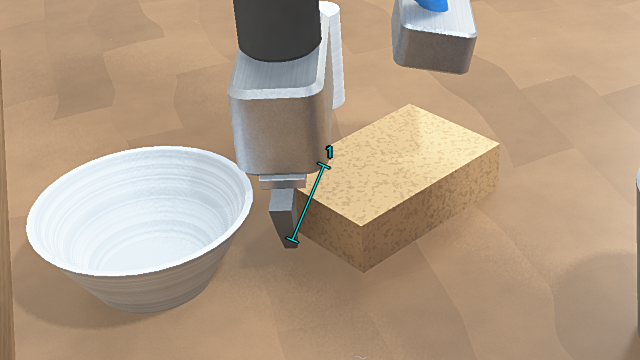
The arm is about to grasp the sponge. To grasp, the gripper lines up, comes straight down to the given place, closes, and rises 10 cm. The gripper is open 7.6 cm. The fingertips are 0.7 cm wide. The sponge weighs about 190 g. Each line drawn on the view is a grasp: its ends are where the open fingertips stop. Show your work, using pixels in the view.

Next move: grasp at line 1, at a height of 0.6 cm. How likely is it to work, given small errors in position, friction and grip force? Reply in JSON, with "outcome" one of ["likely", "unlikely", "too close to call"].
Open fingertips: [292, 240] and [323, 165]
Way in: clear.
The fingers overlap it by 2.4 cm from their tips.
They meet a corner or a slope.
That's too steep for friction to hold.
Answer: {"outcome": "unlikely"}
